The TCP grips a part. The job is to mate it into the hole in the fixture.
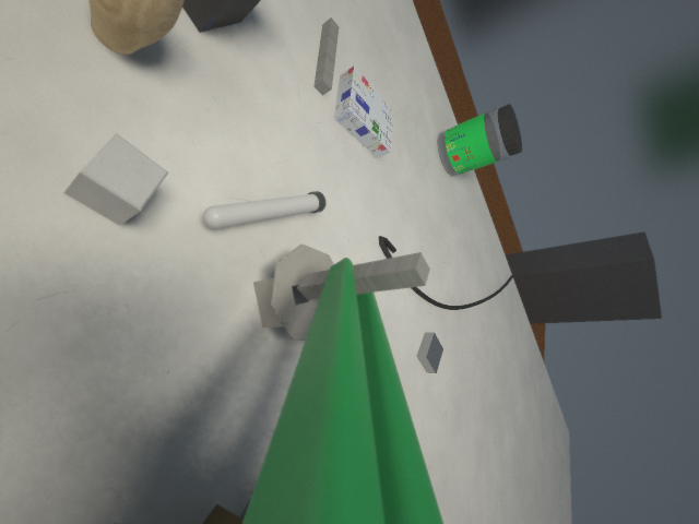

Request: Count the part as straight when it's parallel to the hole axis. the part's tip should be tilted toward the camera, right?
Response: no

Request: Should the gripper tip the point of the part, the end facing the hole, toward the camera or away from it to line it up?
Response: Away from it

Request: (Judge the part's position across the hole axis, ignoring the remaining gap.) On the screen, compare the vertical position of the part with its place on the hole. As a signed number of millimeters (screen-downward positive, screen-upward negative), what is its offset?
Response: -3.1 mm

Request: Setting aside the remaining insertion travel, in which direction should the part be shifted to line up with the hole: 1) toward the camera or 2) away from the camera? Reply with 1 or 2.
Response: 2

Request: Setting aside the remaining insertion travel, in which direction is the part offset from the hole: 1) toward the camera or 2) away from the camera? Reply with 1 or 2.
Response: 1

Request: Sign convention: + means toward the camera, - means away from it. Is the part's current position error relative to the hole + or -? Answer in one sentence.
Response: The error is +.
